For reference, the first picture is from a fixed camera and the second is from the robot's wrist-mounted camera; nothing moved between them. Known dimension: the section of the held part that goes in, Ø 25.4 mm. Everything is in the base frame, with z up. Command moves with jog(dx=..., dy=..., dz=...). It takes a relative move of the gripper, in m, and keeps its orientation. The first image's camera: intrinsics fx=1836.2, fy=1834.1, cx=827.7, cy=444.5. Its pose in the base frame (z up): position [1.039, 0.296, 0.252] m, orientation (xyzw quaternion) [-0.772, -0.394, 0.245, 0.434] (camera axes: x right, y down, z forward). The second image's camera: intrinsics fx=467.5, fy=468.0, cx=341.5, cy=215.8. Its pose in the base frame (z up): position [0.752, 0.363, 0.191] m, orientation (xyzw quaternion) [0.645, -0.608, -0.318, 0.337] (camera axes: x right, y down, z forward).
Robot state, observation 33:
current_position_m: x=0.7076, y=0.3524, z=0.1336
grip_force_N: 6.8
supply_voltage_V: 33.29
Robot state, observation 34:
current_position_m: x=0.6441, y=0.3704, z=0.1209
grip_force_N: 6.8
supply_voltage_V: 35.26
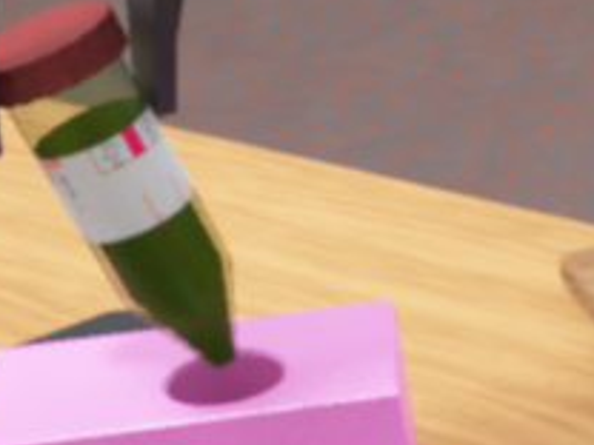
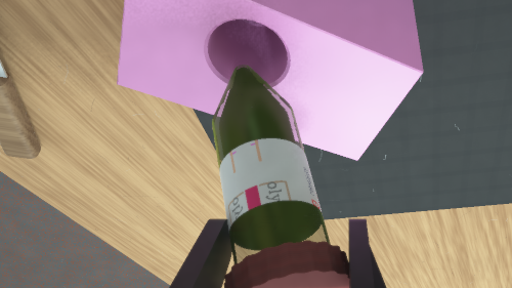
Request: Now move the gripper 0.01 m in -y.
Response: jog(dx=0.0000, dy=-0.0100, dz=0.0000)
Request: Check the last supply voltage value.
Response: 35.26 V
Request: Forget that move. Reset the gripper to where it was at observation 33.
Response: jog(dx=0.0635, dy=-0.0180, dz=0.0127)
